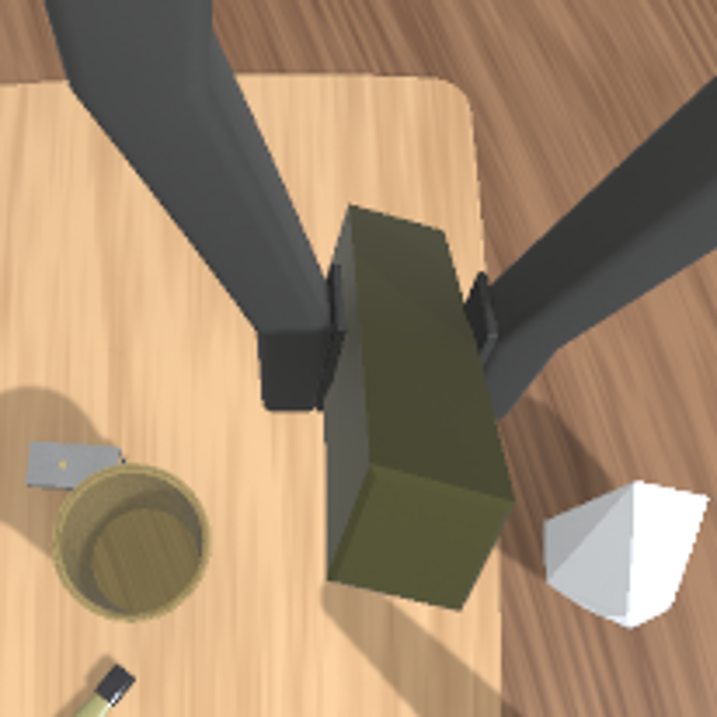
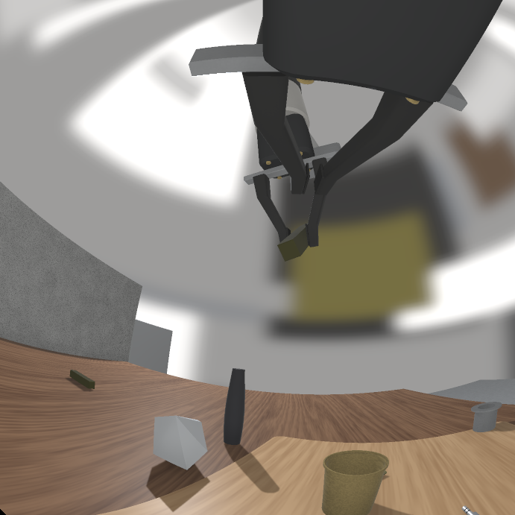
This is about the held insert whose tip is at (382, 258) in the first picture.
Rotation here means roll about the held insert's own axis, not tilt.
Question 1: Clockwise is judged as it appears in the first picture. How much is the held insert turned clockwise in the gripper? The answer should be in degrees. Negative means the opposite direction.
11

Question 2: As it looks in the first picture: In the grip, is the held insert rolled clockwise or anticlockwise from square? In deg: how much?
Clockwise, 11°

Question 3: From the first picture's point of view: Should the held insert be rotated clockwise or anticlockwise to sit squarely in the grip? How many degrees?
Anticlockwise, 11°
